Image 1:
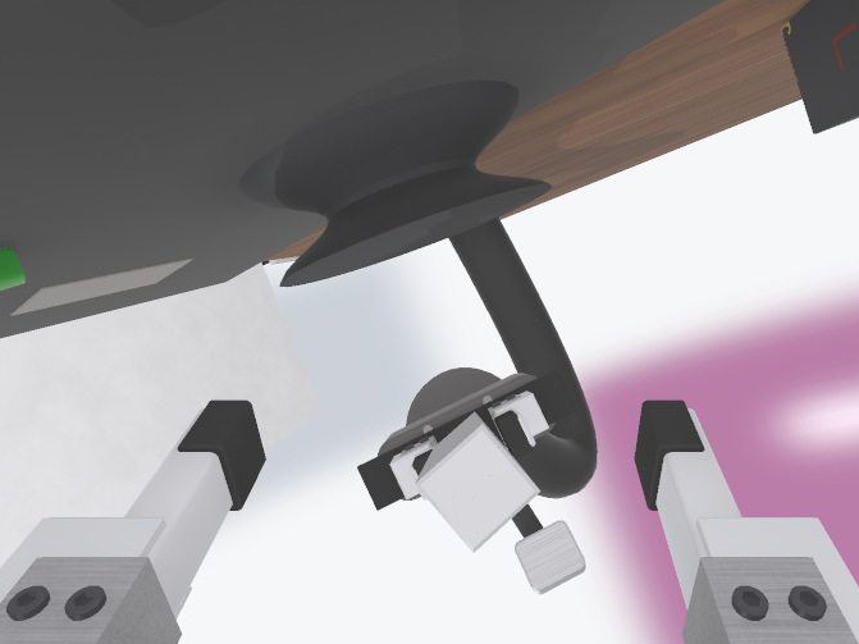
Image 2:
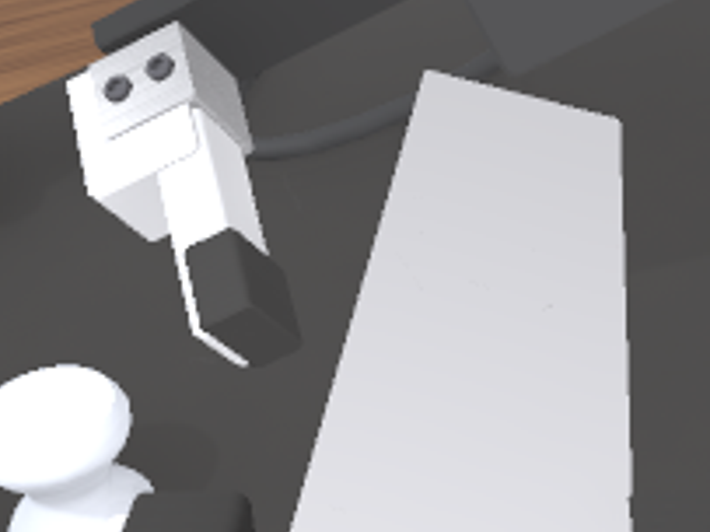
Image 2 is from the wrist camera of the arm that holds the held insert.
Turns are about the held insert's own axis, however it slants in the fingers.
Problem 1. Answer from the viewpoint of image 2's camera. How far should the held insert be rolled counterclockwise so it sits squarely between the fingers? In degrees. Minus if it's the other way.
15
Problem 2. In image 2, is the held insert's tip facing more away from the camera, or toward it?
Away
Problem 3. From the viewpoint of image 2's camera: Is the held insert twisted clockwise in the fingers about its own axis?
Yes
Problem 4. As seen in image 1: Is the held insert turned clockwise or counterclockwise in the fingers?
Counterclockwise
